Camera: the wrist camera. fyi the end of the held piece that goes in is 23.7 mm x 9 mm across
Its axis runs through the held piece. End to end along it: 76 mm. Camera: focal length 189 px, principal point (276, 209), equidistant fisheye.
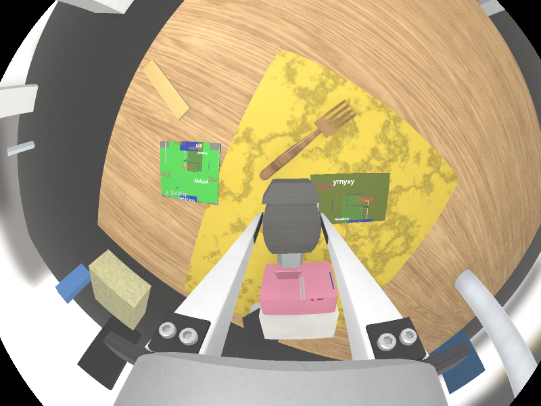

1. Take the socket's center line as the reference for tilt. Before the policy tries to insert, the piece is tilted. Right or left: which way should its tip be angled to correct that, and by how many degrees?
Right, 4 degrees

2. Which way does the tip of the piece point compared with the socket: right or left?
Left

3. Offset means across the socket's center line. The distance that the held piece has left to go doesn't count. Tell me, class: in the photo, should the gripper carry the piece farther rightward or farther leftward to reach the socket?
It should carry it farther leftward.

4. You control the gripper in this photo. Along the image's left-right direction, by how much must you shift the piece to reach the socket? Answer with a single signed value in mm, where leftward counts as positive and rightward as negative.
+2.8 mm

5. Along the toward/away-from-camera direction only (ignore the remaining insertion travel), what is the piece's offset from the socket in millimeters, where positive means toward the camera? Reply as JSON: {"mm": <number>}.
{"mm": 2.6}

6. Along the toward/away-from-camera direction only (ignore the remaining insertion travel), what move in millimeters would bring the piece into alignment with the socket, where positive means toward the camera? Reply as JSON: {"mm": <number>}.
{"mm": -2.6}

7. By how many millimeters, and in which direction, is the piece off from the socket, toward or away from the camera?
2.6 mm toward the camera
